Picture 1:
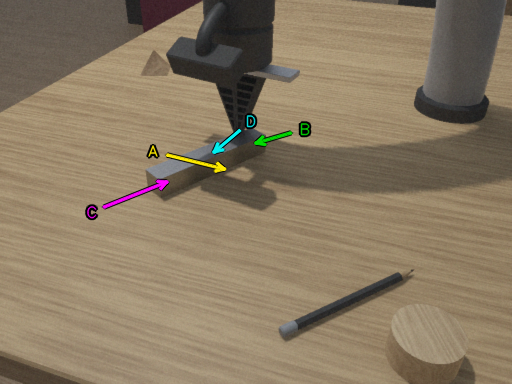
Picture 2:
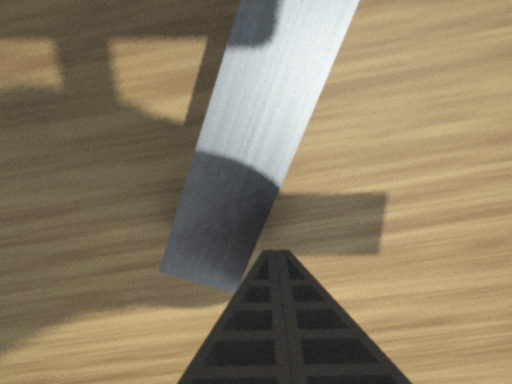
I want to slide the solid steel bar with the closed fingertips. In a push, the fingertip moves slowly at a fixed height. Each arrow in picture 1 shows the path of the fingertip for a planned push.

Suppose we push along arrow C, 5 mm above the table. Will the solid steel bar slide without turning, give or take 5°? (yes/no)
yes
